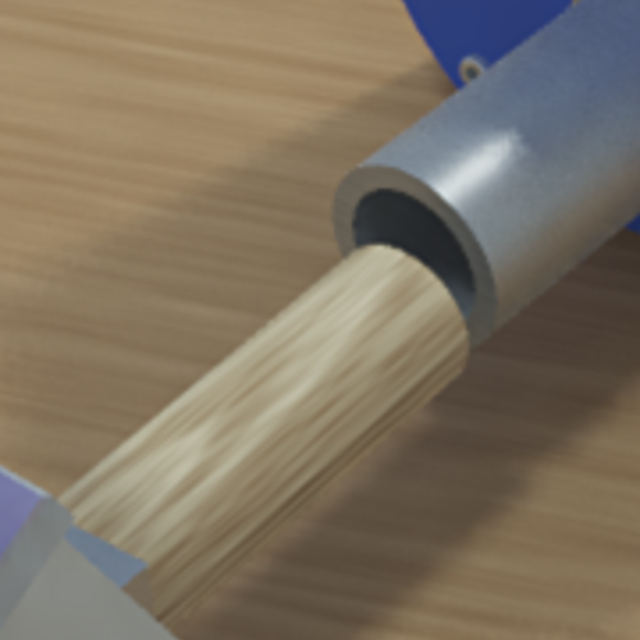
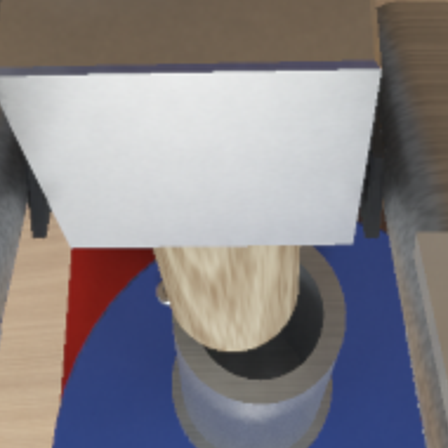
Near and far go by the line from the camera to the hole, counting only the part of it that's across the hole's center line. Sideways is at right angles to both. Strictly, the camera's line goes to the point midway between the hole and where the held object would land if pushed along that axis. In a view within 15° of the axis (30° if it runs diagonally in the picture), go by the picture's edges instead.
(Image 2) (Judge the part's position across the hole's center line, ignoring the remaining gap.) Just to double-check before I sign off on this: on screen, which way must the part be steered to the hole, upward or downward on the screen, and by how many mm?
Downward, 2.5 mm
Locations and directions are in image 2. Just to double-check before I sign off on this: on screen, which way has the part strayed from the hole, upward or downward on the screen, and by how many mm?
Upward, 2.5 mm
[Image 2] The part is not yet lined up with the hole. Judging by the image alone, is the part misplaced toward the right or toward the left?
Toward the left
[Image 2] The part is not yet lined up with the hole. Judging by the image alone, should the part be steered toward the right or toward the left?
Toward the right
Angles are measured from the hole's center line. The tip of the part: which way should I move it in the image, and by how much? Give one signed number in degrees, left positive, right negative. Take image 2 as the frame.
2°
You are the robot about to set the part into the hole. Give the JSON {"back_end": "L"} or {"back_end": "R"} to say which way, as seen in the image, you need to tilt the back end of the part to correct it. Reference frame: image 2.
{"back_end": "R"}
